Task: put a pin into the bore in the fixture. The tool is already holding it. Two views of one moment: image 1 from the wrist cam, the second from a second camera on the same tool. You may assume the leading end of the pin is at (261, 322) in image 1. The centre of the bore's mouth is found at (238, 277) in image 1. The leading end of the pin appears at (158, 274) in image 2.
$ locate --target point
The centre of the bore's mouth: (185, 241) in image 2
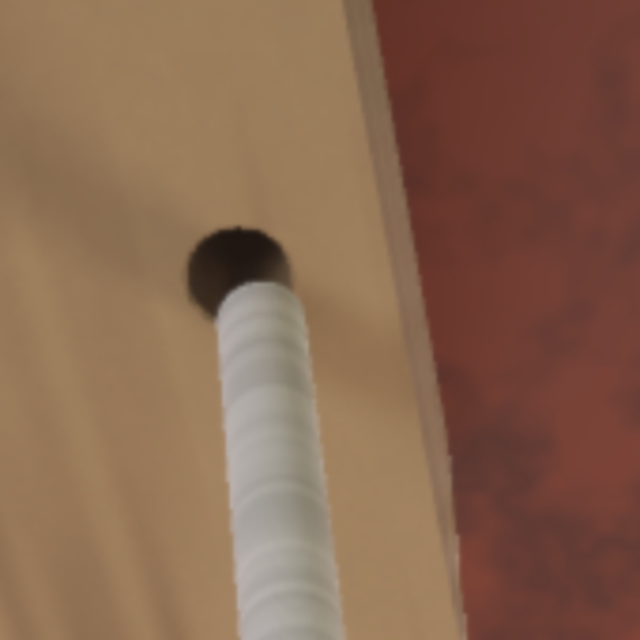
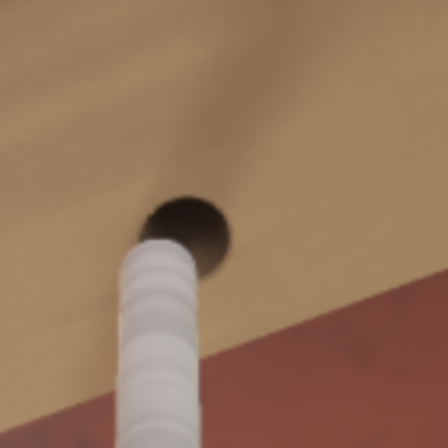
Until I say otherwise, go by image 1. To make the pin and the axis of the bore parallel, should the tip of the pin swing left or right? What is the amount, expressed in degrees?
right, 4°
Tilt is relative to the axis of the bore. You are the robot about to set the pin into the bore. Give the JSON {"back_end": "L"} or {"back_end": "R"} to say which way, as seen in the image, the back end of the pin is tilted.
{"back_end": "R"}
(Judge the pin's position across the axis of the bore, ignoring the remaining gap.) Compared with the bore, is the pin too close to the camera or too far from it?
Too far
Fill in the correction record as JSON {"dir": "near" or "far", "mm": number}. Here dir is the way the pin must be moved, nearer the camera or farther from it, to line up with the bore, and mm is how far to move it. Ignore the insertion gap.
{"dir": "near", "mm": 2.0}
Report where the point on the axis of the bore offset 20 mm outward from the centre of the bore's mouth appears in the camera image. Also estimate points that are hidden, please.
(232, 482)
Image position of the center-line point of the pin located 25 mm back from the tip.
(289, 604)
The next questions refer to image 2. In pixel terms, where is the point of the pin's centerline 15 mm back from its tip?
(157, 416)
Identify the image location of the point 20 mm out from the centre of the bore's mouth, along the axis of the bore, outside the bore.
(195, 415)
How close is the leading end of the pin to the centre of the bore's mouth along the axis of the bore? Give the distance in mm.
1.2 mm
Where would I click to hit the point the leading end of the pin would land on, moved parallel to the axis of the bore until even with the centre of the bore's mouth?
(157, 264)
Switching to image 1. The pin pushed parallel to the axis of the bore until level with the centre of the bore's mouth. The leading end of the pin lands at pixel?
(261, 311)
